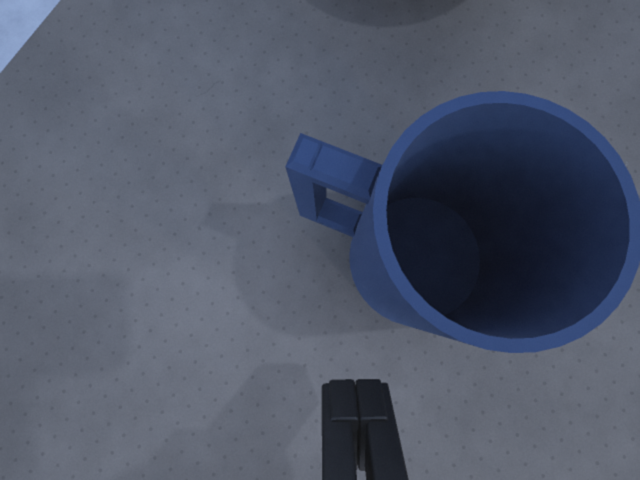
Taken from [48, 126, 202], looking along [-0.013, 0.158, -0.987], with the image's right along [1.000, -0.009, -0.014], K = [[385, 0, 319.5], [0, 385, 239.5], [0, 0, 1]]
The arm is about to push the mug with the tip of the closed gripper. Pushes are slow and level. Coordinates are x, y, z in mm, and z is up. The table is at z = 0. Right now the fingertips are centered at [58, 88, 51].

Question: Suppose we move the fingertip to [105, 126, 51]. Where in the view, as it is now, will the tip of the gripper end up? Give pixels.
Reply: [472, 299]

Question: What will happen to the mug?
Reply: It slides, and turns counterclockwise by about 35° (seen from above).

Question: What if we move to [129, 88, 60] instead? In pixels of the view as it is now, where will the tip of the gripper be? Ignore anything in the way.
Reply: [562, 410]

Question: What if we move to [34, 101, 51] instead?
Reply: [289, 369]

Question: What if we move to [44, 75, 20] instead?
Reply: [317, 415]
